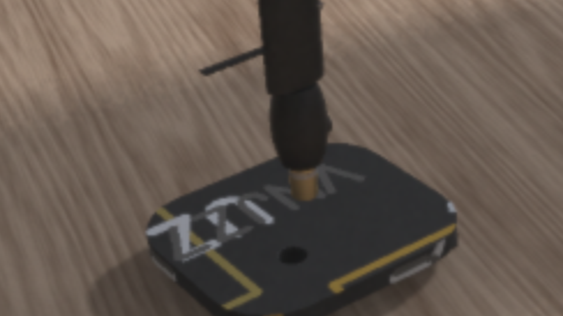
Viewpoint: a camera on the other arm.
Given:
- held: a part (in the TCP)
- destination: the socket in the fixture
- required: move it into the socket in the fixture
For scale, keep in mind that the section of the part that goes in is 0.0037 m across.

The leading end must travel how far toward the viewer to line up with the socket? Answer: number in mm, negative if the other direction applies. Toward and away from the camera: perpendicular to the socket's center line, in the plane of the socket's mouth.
-2.9

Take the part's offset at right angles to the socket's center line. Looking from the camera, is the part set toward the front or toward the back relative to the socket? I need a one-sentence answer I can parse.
It is set toward the front.

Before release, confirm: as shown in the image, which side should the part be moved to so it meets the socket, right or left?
Left

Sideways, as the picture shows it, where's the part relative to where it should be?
Too far right
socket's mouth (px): (292, 255)
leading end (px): (304, 193)
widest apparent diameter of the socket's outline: 29 px
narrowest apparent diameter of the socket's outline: 17 px
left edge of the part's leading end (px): (291, 195)
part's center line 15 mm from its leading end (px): (296, 95)
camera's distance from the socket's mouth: 19.0 cm
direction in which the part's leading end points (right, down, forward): [0.07, 0.81, 0.58]
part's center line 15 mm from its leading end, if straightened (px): (297, 95)
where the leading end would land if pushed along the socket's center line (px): (309, 265)
